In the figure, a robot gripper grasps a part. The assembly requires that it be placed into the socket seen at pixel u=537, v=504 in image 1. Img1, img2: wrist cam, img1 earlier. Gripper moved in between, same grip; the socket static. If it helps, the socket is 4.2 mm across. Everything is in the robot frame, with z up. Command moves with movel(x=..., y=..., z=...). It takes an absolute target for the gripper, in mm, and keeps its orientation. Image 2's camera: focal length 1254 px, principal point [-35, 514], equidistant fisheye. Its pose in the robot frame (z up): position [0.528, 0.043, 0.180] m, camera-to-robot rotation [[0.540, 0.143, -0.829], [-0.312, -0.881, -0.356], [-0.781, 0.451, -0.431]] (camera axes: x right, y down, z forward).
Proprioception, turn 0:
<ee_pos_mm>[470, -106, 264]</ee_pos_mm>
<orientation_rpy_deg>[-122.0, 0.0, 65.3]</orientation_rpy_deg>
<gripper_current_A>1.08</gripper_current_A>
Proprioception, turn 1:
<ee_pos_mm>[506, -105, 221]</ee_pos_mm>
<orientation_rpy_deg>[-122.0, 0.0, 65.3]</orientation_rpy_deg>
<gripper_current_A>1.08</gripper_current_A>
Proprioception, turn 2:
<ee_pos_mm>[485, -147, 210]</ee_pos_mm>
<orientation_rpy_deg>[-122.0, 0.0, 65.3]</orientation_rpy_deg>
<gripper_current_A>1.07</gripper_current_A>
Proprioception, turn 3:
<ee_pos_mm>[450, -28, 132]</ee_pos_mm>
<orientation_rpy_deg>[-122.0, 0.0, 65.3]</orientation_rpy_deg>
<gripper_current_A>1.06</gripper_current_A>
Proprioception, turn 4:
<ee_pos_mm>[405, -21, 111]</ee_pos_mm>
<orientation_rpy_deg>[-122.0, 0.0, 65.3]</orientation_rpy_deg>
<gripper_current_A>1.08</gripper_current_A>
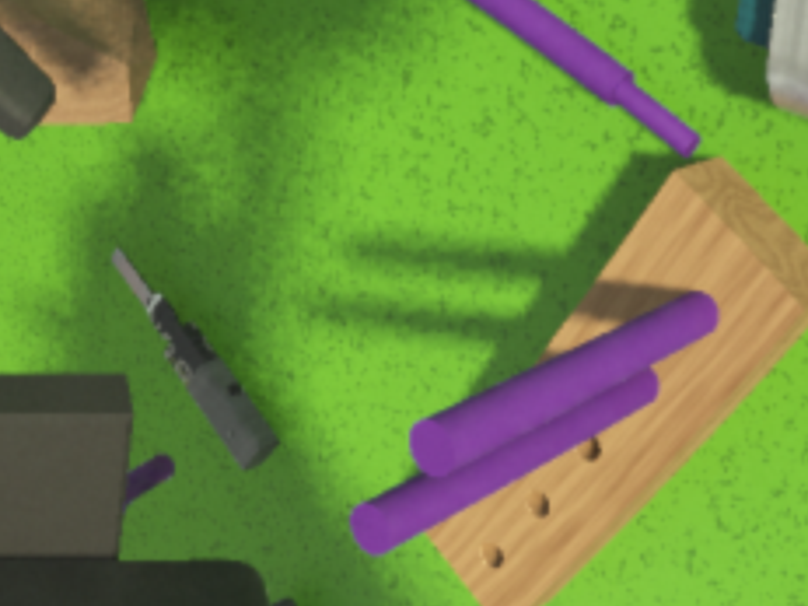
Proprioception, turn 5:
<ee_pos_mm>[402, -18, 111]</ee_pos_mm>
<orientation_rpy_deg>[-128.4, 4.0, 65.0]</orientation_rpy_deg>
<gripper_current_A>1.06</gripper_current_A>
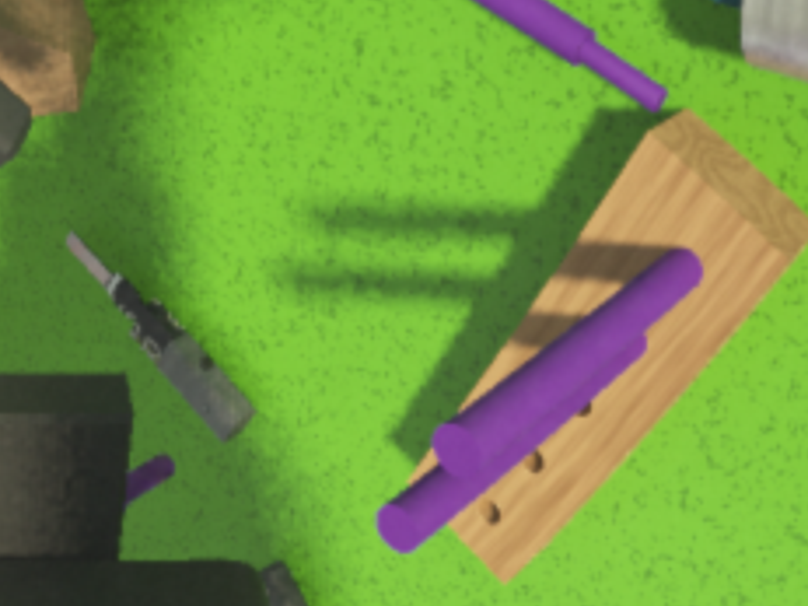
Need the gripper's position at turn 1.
[506, -105, 221]

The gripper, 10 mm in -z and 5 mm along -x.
movel(x=397, y=-18, z=101)
